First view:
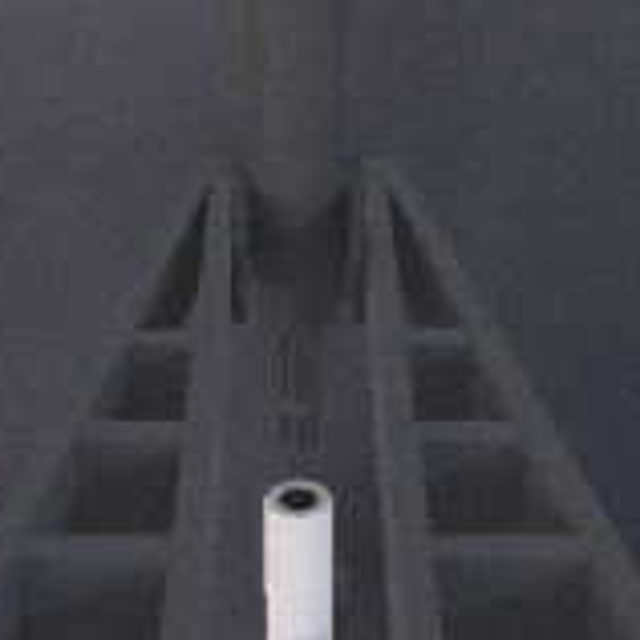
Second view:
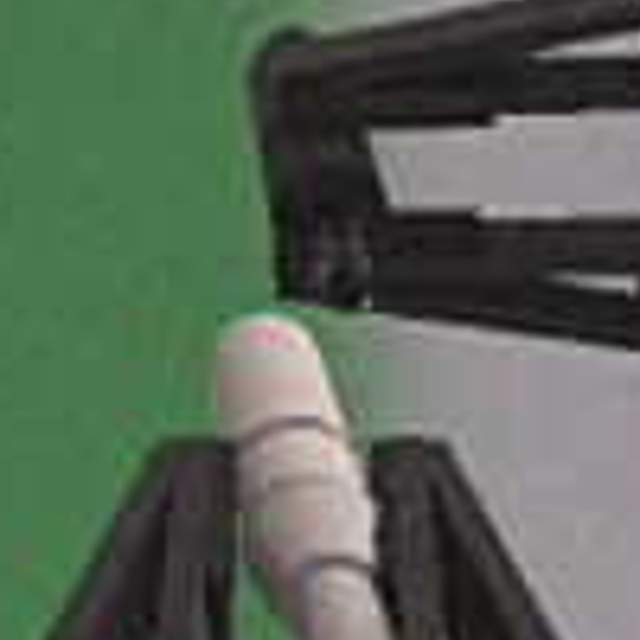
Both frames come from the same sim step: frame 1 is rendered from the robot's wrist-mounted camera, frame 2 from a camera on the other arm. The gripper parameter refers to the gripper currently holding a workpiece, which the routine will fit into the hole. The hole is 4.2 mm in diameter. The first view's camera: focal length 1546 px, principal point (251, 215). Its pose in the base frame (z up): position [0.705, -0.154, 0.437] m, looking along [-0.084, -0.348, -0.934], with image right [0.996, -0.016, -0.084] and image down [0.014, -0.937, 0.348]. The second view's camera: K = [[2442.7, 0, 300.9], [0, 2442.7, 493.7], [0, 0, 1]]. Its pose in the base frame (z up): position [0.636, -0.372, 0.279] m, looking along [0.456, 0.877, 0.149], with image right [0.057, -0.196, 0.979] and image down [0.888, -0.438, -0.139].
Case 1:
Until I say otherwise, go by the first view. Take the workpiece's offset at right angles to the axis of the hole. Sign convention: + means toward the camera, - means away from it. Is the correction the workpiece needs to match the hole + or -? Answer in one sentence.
The correction is -.
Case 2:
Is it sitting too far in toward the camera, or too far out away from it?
Too far in toward the camera
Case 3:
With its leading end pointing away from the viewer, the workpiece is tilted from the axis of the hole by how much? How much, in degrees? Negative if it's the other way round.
3.3
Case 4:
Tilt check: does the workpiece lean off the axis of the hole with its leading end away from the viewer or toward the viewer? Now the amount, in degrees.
away, 3.3°
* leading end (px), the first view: (300, 440)
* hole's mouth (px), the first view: (298, 499)
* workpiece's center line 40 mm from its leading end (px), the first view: (297, 43)
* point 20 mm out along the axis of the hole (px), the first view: (296, 325)
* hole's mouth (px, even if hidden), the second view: (262, 364)
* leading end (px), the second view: (348, 292)
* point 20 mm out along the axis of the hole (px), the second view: (229, 248)
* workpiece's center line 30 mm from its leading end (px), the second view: (313, 147)
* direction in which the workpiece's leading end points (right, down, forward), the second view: [0.07, 0.45, -0.89]
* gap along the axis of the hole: 11.5 mm
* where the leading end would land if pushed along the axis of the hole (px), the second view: (375, 362)
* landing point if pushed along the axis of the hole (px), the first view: (301, 540)
